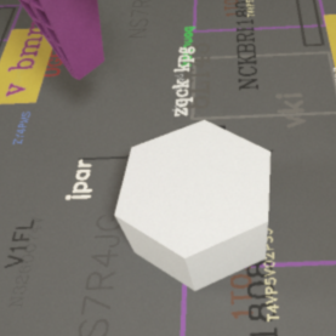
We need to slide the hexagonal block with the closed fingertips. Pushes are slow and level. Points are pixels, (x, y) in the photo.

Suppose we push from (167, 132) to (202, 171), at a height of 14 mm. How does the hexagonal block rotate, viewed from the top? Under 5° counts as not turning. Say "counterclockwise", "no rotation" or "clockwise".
clockwise
